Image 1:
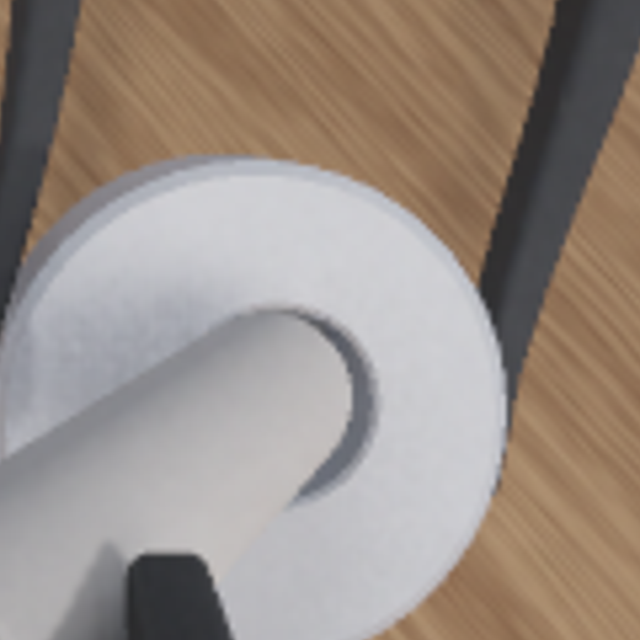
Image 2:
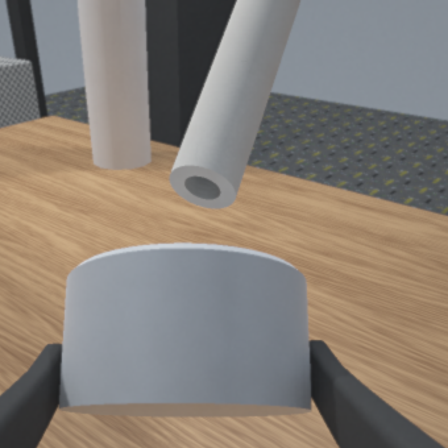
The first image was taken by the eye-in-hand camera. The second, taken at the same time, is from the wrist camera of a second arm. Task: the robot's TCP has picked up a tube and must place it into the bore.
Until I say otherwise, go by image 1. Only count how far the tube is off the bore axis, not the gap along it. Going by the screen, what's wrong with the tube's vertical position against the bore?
It's high
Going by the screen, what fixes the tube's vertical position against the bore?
Bring it lower
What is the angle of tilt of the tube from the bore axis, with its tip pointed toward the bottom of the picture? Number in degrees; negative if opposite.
-1
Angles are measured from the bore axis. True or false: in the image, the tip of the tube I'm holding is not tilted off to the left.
True
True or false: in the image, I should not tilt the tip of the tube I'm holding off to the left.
False
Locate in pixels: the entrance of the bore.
(276, 406)
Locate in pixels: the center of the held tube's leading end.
(266, 396)
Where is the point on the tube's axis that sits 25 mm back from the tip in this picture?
(217, 438)
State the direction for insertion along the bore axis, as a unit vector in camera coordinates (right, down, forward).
[-0.02, -0.17, 0.99]
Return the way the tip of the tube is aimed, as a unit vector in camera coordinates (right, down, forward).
[0.29, -0.19, 0.94]
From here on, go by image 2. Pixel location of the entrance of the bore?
(179, 279)
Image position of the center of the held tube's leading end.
(202, 188)
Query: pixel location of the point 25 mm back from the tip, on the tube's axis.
(229, 111)
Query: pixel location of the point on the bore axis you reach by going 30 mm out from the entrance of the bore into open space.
(180, 167)
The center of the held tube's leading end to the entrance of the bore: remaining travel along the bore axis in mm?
23.1 mm
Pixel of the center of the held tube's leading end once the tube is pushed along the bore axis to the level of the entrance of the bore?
(202, 276)
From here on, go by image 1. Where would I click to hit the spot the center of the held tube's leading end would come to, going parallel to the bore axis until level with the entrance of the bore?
(236, 369)
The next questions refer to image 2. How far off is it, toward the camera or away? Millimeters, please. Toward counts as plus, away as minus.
+2.6 mm
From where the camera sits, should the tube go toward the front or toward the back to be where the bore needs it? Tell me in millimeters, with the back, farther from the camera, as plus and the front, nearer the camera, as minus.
+2.6 mm
